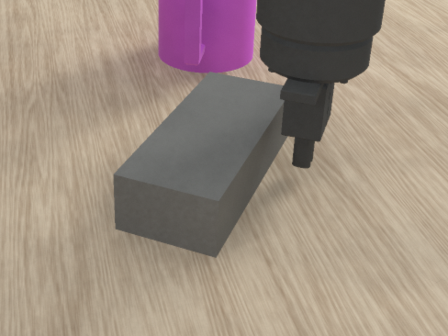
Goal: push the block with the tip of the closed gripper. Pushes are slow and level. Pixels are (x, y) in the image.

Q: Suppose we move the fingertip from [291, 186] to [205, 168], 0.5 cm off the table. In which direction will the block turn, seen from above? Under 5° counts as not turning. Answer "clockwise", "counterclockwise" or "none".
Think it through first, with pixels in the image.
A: In the image, it goes mostly left.
The center of mass is at [212, 151]. Projected to the push's height, it's at [211, 170].
The push's line passes through the center of mass.
Pushing left, through the center of mass, slides it with almost no turn.
Answer: none
